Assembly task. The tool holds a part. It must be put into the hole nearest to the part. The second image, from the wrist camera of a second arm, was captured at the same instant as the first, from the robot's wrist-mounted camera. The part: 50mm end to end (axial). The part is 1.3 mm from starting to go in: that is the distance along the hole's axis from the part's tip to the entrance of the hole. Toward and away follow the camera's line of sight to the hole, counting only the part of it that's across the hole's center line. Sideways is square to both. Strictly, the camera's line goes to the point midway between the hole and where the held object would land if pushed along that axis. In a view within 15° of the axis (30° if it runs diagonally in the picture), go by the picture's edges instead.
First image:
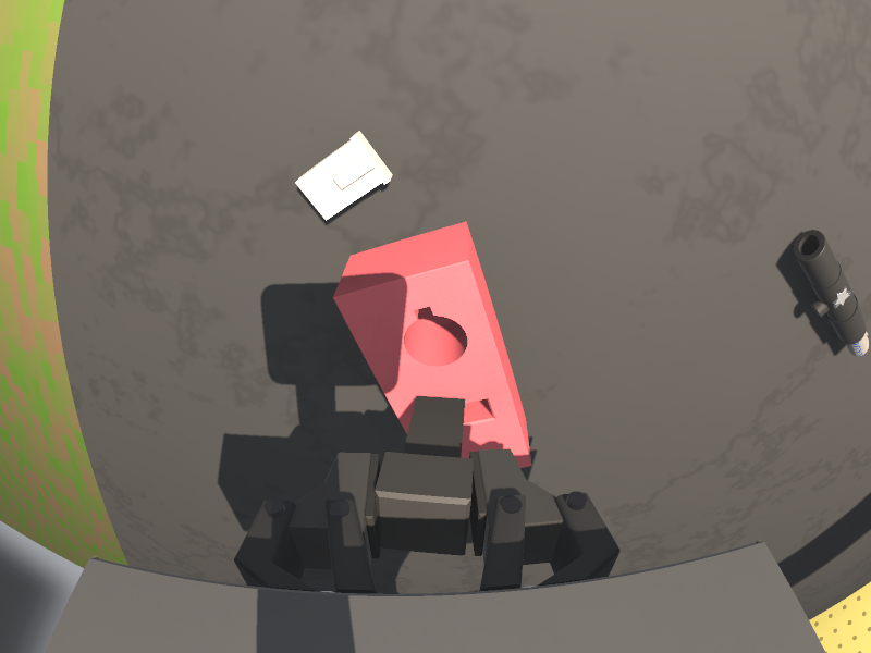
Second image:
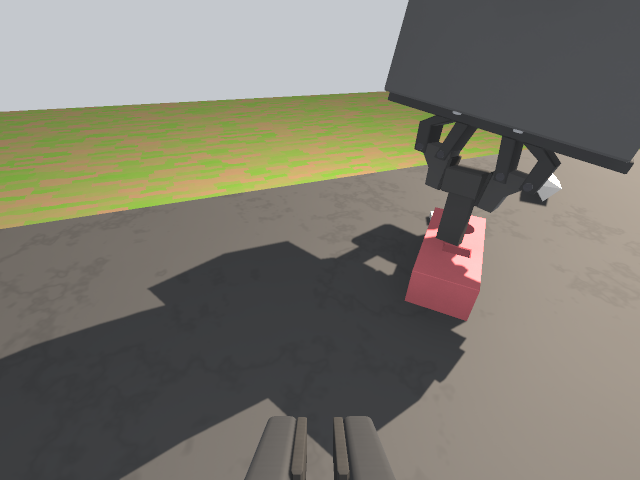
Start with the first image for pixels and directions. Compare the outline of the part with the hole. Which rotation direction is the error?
Clockwise

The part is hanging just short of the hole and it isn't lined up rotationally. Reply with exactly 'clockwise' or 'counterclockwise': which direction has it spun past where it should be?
clockwise

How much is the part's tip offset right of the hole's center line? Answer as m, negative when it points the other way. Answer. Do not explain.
-0.0083

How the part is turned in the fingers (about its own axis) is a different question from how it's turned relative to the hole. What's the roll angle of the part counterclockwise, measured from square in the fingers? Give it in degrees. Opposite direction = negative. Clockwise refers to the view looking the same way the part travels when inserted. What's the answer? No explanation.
-1.5

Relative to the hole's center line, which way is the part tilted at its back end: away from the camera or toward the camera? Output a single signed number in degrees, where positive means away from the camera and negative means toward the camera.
-10.0

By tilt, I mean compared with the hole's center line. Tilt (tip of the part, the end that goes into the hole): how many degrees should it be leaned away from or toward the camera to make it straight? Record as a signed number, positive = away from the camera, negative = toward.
-10.0°

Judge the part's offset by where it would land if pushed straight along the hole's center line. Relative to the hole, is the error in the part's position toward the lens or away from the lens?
Toward the lens

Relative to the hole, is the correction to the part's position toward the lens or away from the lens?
Away from the lens

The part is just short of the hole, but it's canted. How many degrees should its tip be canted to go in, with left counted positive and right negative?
+3.2°

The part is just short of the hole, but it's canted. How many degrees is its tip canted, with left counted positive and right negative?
-3.2°

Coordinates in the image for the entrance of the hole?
[465, 414]

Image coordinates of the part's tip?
[440, 407]

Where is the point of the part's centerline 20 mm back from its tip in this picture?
[434, 448]

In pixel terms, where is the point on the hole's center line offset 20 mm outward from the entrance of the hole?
[466, 462]

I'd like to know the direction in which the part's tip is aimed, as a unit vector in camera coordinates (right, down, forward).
[0.10, -0.45, 0.89]

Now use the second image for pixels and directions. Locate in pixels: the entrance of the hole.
[456, 250]

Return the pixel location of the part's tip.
[448, 240]

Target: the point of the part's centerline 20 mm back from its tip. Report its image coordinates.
[456, 213]

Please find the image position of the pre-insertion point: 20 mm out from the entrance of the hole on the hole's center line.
[465, 224]

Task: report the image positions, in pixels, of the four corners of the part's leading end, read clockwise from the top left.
[435, 237], [440, 235], [461, 243], [457, 246]

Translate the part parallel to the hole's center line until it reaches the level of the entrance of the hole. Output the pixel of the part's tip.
[448, 242]

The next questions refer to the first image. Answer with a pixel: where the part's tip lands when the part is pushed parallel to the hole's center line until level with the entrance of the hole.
[440, 404]
